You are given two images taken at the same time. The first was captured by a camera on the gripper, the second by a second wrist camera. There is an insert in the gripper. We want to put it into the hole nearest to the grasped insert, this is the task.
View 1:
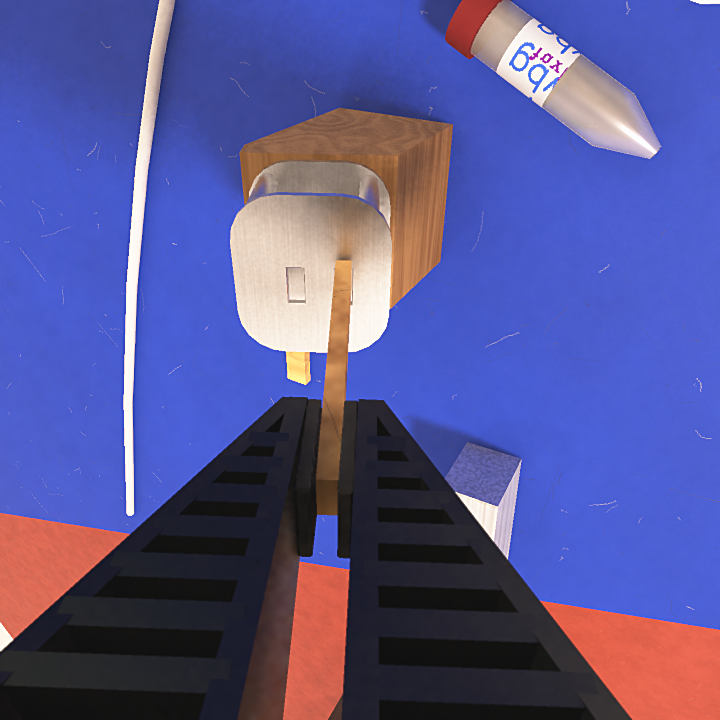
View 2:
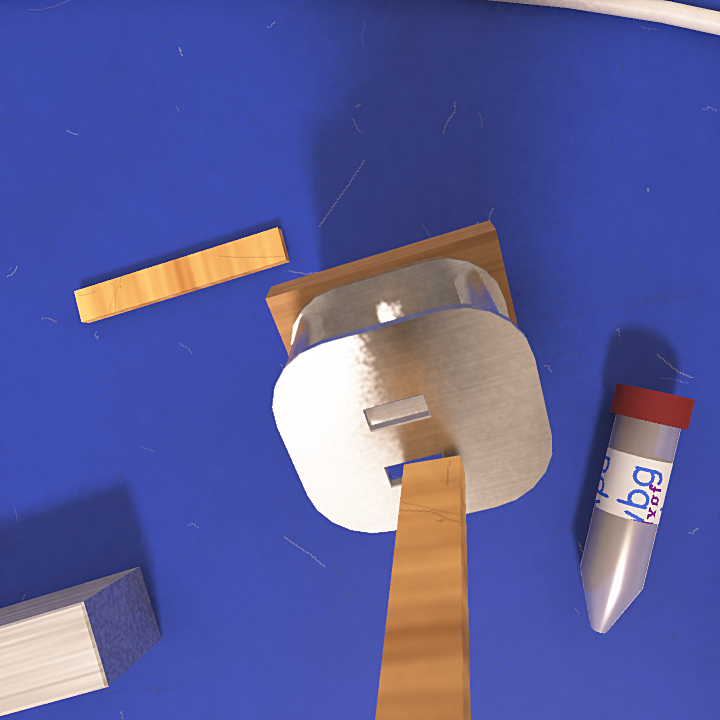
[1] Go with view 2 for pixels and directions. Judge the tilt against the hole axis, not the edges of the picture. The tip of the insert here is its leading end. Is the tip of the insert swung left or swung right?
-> It's swung right.
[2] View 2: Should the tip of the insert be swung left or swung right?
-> It should be swung left.
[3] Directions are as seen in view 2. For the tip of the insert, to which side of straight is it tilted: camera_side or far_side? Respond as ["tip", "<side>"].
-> ["tip", "camera_side"]
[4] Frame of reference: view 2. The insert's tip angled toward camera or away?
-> toward
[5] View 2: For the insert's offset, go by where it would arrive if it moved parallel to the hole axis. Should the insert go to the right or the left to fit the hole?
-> It should go to the left.
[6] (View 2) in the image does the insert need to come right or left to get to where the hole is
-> left
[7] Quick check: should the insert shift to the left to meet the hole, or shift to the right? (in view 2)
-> It should shift to the left.
